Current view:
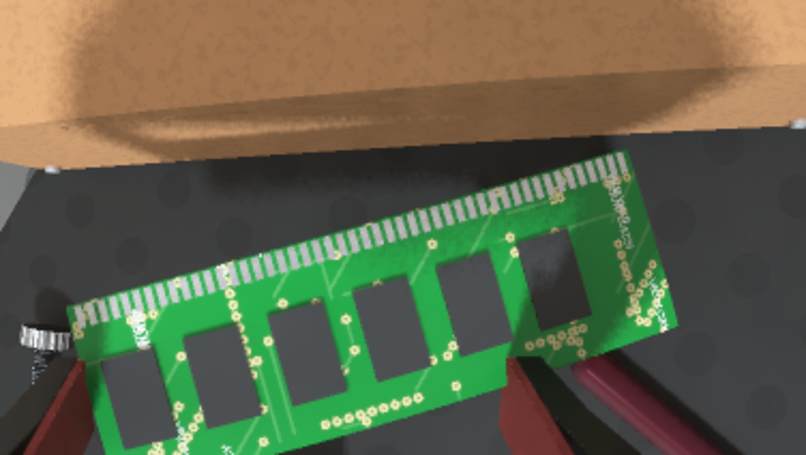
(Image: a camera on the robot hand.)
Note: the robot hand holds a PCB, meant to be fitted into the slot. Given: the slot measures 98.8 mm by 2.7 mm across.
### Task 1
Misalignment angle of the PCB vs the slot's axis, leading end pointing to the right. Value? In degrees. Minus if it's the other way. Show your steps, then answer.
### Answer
Leading end at [354, 227]
30 mm back along its center line: [405, 405]
If it were straight, that would be at [356, 412]
The difference has a component of 48.5 px to the right
At about 6.2 px/mm, that's 48.5 / 6.2 = 7.8 mm
Its tail end leans asin(7.8 / 30) = 15° that way, so its leading end points to the left
So: -15
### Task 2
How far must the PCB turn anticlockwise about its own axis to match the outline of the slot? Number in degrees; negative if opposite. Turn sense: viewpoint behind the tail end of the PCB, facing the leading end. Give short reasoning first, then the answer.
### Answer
Across its leading end, its midline runs from [81, 302] to [612, 152]
Matched to the slot, that would run from [117, 299] to [632, 138]
So it's rolled about 20° clockwise
So: 20
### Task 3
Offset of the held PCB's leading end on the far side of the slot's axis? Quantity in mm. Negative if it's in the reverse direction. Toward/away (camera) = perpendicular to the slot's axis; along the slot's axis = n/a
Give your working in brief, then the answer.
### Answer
Leading end at [354, 227], slot at [297, 107]
Gap along the axis ≈ 21.6 mm
Pushed straight in, it lands at [351, 95]
Its miss has a component of 10.7 px nearer to the camera
Scale that way ≈ 1.23 px/mm
Offset = 10.7 / 1.23 = 8.7 mm
So: -8.7
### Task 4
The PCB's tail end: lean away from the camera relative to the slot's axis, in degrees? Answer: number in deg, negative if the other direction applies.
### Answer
-1
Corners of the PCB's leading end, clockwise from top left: [79, 302], [613, 151], [610, 153], [82, 302]
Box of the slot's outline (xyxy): [66, 85, 576, 129]
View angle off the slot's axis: 78°
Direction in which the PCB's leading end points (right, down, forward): [-0.27, -0.95, 0.13]
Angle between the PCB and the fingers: 70°
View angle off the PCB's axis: 86°
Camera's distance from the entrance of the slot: 14.9 cm
